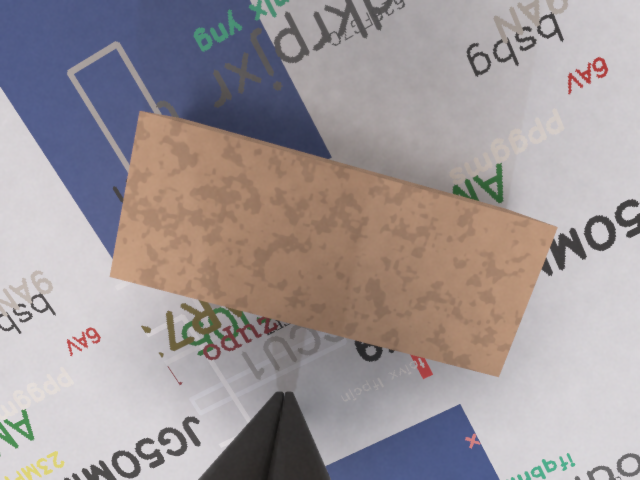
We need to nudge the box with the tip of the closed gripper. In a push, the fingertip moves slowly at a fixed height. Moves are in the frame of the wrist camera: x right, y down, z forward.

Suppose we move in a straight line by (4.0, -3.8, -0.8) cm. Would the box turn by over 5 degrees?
Yes
